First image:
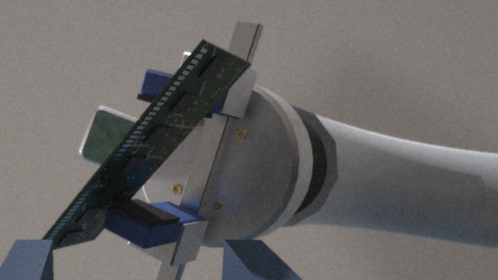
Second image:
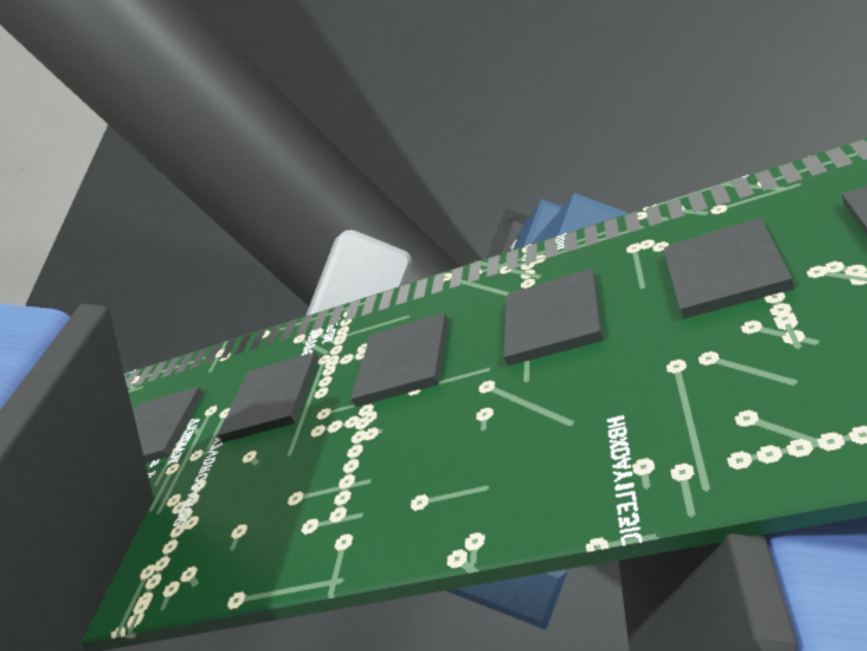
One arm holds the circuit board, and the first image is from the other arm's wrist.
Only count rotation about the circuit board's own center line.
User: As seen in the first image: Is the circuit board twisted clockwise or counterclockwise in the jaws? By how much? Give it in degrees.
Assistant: Clockwise, 27.4°

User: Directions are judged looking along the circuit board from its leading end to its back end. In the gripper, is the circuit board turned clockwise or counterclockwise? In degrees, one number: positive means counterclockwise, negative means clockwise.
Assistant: -27.4

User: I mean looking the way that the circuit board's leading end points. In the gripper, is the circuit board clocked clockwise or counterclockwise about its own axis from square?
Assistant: Counterclockwise

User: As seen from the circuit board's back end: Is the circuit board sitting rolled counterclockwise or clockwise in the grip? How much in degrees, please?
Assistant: Counterclockwise, 27.4°
